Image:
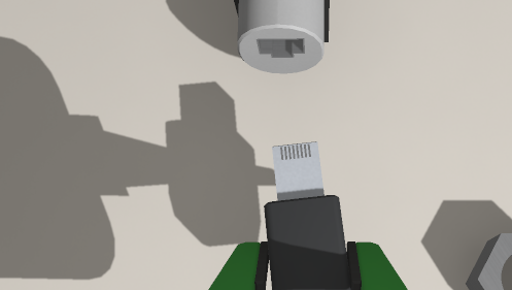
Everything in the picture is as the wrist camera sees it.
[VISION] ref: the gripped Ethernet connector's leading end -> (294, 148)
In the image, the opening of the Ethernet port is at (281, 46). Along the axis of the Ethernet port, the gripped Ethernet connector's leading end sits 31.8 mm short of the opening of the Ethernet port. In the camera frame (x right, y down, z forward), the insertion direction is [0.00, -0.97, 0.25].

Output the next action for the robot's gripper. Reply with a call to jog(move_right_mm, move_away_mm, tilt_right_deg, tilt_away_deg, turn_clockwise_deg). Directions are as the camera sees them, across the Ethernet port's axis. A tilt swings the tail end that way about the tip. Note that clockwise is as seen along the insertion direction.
jog(-4.0, 4.7, -7, 1, -1)
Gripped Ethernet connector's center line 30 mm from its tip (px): (308, 263)
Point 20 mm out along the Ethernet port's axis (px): (280, 112)
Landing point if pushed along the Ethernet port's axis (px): (295, 37)
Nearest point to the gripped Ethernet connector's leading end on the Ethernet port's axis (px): (279, 153)
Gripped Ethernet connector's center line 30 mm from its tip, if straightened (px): (294, 264)
